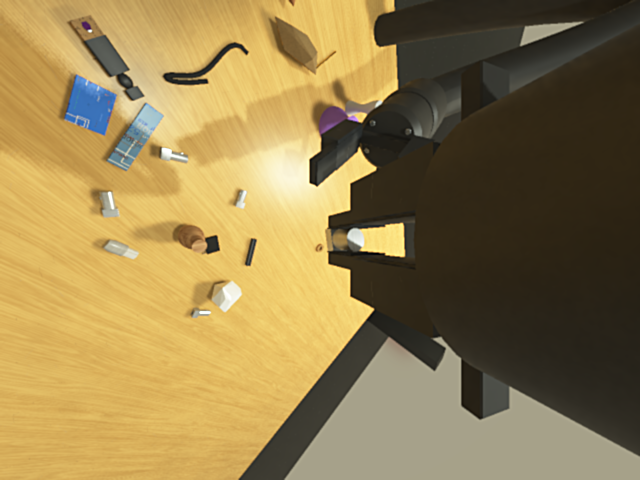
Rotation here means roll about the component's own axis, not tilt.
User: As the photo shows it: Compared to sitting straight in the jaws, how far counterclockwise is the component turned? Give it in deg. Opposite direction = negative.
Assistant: 9

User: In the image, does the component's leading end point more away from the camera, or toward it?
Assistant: Away

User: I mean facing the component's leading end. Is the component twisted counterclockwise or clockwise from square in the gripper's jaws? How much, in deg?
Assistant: Clockwise, 9°

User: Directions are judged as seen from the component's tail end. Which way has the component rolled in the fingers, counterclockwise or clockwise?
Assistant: Counterclockwise

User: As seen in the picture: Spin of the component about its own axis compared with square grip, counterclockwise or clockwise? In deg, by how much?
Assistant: Counterclockwise, 9°
